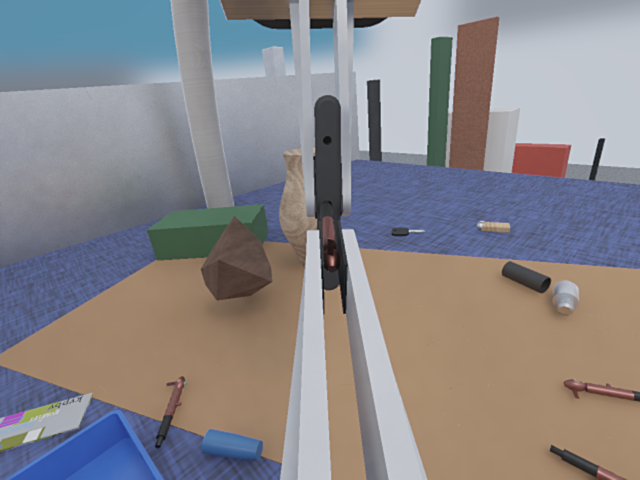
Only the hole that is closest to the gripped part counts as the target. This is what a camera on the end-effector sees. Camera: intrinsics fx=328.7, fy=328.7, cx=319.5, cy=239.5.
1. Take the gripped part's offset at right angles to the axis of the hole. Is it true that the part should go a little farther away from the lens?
Yes

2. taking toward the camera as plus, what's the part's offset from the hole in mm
+0.9 mm

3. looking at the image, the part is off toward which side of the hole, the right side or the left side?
the left side

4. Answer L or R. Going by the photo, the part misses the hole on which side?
L

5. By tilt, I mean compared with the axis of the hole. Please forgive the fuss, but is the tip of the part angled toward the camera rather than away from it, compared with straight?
Yes

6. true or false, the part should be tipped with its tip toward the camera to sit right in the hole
false
